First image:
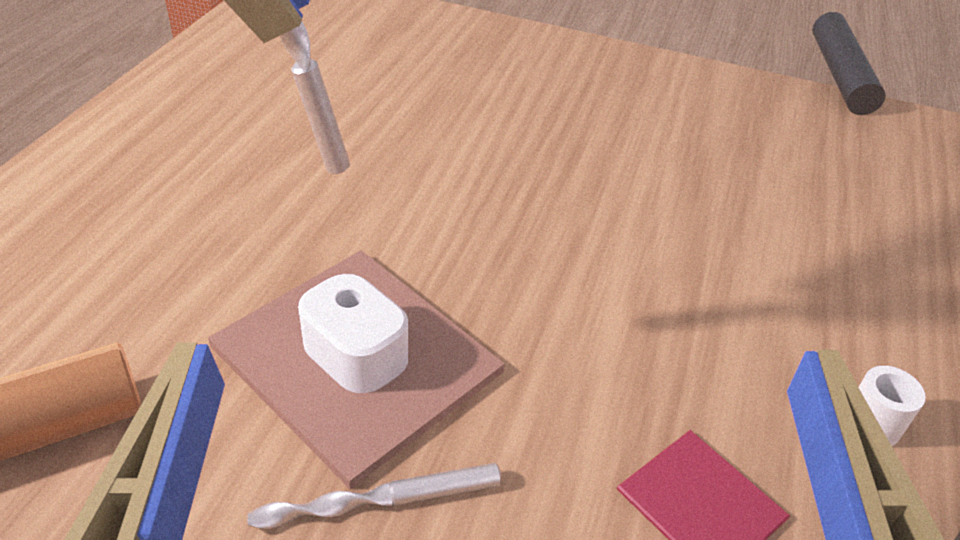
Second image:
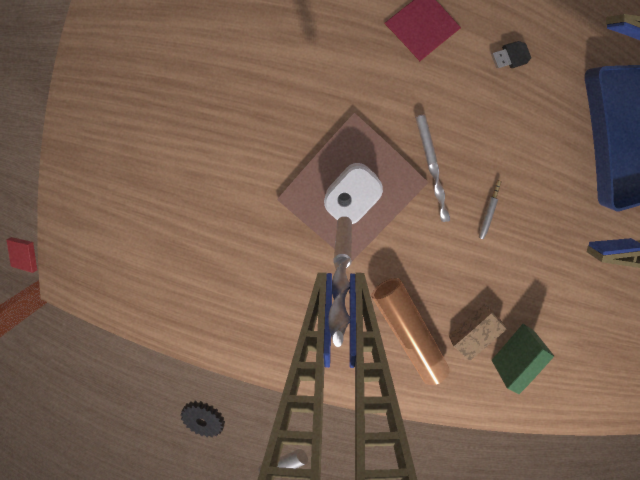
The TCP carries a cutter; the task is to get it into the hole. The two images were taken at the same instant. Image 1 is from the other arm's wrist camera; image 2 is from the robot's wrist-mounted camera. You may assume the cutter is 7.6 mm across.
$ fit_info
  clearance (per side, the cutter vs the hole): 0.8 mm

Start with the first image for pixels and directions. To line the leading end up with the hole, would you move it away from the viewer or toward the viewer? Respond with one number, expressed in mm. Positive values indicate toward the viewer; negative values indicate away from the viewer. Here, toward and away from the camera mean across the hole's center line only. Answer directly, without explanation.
0.1

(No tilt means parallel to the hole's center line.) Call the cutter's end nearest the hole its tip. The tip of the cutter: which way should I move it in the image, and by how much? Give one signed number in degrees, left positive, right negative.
12°

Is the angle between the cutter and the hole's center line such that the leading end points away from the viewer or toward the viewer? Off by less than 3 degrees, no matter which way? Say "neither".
toward

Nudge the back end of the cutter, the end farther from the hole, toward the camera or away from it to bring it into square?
Toward the camera
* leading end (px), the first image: [339, 168]
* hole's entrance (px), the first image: [349, 297]
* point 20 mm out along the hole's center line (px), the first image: [345, 256]
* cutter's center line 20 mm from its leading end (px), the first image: [320, 113]
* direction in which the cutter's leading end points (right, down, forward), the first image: [0.17, 0.74, 0.65]
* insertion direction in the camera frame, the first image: [-0.06, 0.73, 0.68]
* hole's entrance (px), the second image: [344, 199]
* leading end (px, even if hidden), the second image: [344, 222]
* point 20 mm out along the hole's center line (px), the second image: [344, 206]
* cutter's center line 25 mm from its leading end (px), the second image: [343, 248]
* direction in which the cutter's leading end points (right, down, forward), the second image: [0.05, -0.50, 0.87]
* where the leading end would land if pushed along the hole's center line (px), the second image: [344, 199]
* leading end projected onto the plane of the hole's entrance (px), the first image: [348, 297]
